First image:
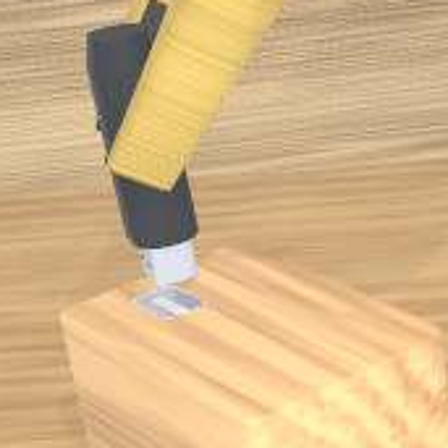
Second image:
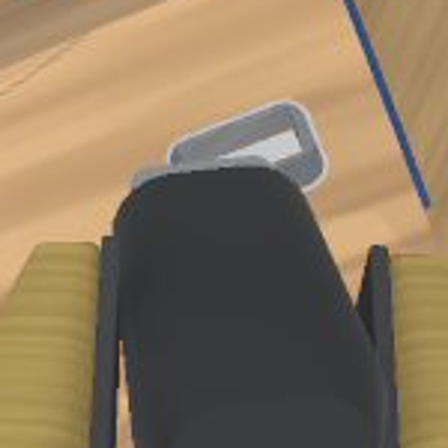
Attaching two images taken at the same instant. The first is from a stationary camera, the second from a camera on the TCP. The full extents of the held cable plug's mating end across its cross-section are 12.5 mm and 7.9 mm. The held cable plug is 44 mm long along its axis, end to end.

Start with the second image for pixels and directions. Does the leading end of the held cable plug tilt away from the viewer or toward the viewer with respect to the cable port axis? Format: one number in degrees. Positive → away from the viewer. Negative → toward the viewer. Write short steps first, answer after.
If it were straight, the held cable plug would be seen about 22° from end-on
It's seen about 22° from end-on
Its back end leans 22 - 22 = 0°
=> 0

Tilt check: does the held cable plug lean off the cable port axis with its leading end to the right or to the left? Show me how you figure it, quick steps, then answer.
Leading end at (203, 202)
30 mm back along its center line: (245, 359)
If it were straight, that would be at (207, 369)
The difference has a component of 38.7 px to the right
At about 14.57 px/mm, that's 38.7 / 14.57 = 2.7 mm
Its back end leans asin(2.7 / 30) = 5° that way, so its leading end points to the left
=> Left

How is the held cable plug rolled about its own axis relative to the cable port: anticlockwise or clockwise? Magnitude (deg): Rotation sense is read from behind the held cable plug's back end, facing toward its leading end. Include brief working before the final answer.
Across its leading end, its midline runs from (132, 210) to (274, 194)
Matched to the cable port, that would run from (137, 230) to (269, 174)
So it's rolled about 18° clockwise
=> Clockwise, 18 degrees

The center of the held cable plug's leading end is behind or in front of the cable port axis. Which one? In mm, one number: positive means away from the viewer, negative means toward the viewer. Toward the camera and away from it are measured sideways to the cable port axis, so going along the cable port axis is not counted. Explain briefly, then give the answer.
The second image: leading end at (203, 202), cable port at (247, 162)
The first image: leading end at (171, 273), cable port at (169, 301)
Let g be the gap along the axis, d the offset away from the second image's camera, and s the offset to the right in the second image
s ≈ -4.1 mm
In the second image it looks 3.1 mm out along the axis: 0.36 g + 0.93 d + 0.04 s = 3.1
In the first image it looks 5.0 mm out along the axis: 0.92 g + 0.06 d + 0.4 s = 5.0
Solving: g = 7.2 mm, d = 0.7 mm
=> +0.7

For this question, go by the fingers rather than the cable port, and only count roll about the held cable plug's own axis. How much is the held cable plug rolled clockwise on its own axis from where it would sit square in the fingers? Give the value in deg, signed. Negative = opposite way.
-7

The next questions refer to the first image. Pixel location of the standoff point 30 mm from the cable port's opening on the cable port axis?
(139, 148)

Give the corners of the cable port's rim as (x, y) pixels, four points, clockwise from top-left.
(131, 300), (170, 284), (207, 303), (168, 319)

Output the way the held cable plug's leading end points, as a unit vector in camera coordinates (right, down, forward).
[0.13, 0.91, 0.39]

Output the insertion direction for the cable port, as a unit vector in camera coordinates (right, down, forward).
[0.08, 0.89, 0.46]

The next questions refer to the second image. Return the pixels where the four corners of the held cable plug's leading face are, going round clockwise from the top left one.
(127, 168), (271, 152), (277, 236), (136, 252)

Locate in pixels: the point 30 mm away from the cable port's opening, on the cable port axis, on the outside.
(261, 309)

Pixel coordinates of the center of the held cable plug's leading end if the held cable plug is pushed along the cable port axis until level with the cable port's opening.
(202, 172)

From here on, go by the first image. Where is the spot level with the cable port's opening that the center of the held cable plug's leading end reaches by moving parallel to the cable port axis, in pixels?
(178, 309)

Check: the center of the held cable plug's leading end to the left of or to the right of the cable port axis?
Right
